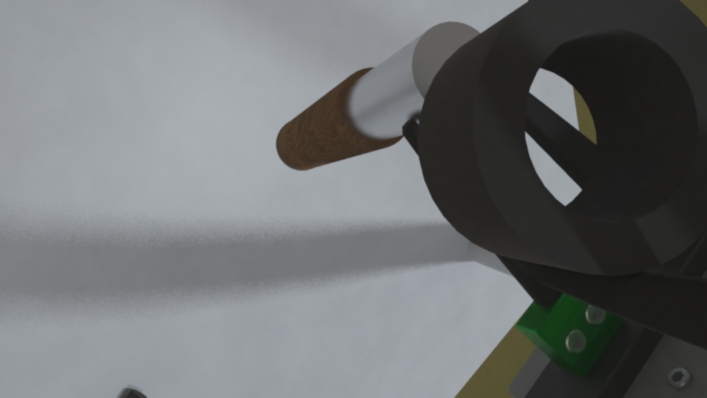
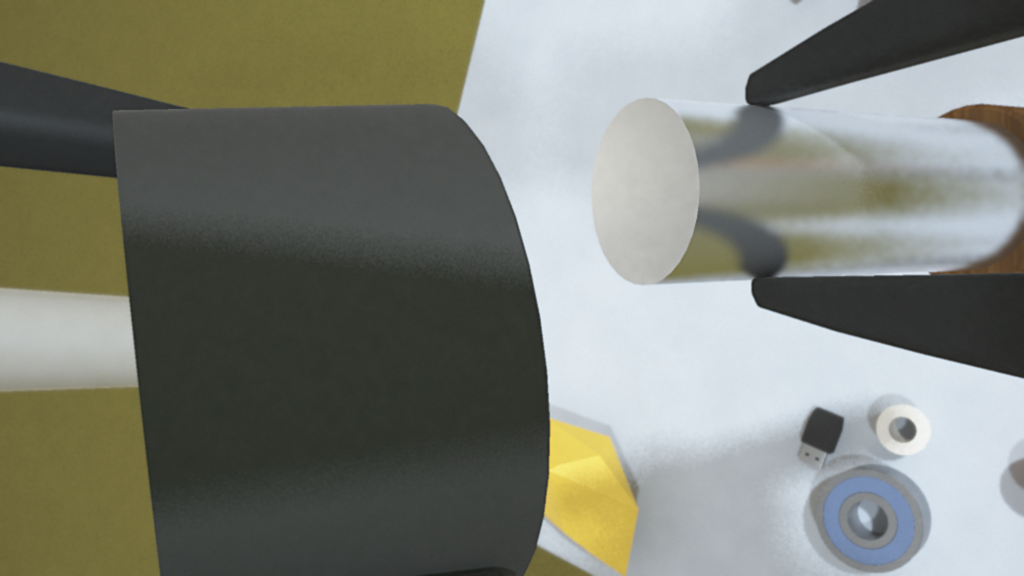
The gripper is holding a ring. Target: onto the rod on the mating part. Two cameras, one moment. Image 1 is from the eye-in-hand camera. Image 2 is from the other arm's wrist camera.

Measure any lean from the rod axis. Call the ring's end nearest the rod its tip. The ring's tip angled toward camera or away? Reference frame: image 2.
toward

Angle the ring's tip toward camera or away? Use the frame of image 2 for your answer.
away

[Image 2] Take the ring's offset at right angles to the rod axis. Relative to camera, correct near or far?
Far

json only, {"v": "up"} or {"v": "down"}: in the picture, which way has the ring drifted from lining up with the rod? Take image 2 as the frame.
{"v": "down"}

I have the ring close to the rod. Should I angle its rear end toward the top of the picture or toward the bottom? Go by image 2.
Top

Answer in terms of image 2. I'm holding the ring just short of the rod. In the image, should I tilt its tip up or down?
Down
